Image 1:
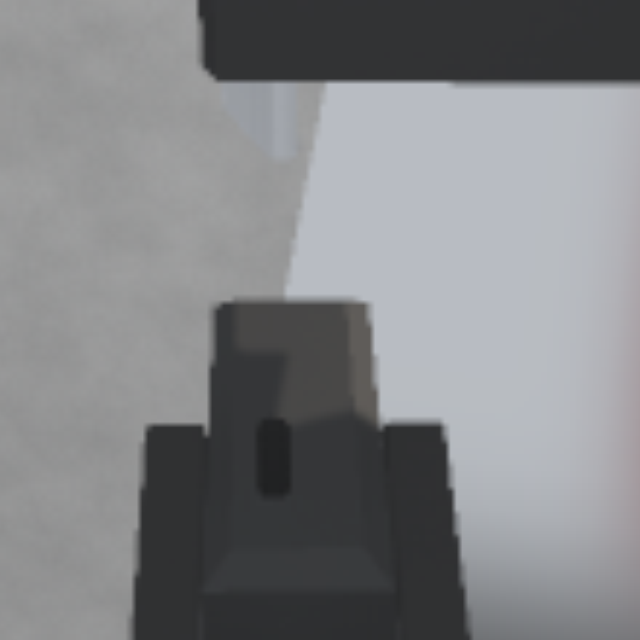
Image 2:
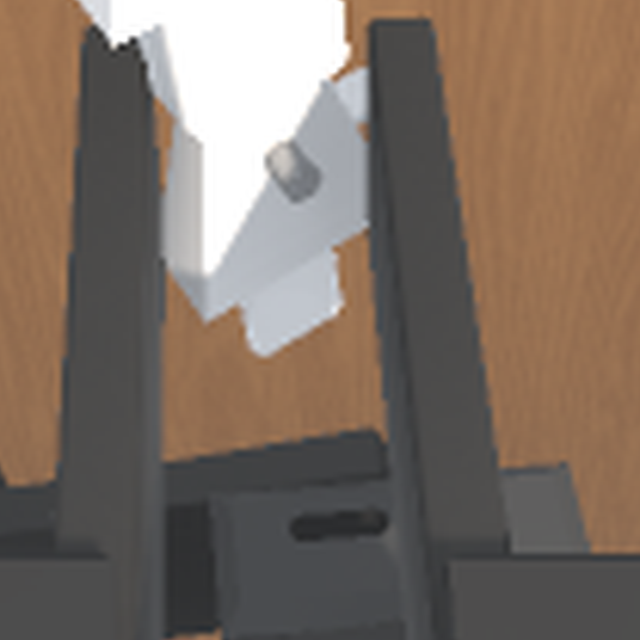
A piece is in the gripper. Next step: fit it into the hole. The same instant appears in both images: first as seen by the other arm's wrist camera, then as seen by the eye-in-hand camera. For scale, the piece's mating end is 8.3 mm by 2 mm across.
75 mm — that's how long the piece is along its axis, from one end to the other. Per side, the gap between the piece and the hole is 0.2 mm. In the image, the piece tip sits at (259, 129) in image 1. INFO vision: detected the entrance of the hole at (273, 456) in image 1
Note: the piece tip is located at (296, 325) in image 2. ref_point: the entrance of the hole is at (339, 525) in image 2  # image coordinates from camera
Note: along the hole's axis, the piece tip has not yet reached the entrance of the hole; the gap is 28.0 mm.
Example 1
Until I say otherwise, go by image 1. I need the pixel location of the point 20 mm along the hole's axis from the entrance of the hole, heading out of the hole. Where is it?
(266, 219)

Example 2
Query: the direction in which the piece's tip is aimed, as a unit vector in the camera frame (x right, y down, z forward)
[0.05, 0.88, 0.48]

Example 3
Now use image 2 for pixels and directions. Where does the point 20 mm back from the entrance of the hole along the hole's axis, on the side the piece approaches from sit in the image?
(325, 386)

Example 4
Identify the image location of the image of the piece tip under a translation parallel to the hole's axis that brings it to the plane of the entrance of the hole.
(317, 524)

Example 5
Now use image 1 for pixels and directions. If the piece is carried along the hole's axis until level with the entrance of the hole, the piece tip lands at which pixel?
(271, 474)

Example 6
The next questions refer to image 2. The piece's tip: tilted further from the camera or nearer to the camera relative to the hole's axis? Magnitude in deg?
0 degrees

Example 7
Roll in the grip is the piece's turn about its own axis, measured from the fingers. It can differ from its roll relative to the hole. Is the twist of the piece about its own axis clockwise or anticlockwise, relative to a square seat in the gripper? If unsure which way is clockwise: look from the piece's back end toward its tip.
Anticlockwise

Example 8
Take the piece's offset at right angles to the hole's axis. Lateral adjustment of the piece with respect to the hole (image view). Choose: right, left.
Right

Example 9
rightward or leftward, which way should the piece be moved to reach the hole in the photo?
rightward

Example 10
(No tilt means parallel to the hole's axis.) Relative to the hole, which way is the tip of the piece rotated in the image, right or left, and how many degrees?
Right, 3 degrees

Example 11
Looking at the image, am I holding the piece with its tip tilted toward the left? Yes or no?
No

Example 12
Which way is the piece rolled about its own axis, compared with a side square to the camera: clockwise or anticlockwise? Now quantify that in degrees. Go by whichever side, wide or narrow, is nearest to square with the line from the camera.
Anticlockwise, 24 degrees

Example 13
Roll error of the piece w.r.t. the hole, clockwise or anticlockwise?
Anticlockwise
